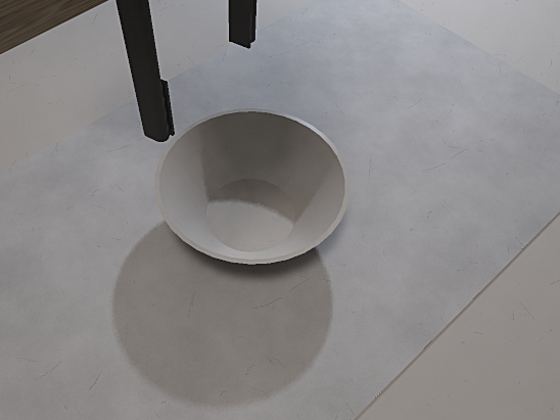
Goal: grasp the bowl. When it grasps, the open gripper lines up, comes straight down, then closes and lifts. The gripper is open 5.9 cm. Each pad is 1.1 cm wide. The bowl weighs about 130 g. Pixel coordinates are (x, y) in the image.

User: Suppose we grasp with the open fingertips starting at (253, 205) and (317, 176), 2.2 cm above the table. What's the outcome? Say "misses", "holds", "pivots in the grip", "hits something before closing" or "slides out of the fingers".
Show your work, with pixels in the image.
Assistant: Way in: a finger hits the bowl at (332, 153).
Answer: hits something before closing
